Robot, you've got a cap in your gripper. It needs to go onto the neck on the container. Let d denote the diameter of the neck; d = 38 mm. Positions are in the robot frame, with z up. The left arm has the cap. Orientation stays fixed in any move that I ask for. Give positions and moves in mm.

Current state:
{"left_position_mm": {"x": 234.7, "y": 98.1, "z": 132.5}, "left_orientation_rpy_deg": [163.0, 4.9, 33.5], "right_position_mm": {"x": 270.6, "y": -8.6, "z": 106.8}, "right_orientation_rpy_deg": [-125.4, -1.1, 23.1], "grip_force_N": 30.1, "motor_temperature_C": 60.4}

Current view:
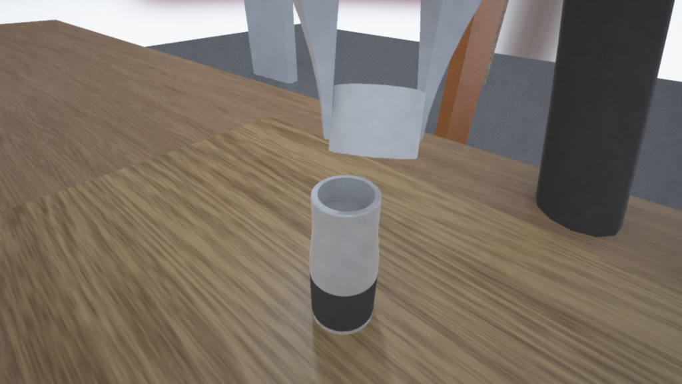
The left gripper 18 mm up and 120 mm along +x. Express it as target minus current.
{"x": 120.0, "y": 0.0, "z": 18.0}

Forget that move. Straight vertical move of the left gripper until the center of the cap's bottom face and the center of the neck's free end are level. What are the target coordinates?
{"x": 234.7, "y": 98.1, "z": 104.5}
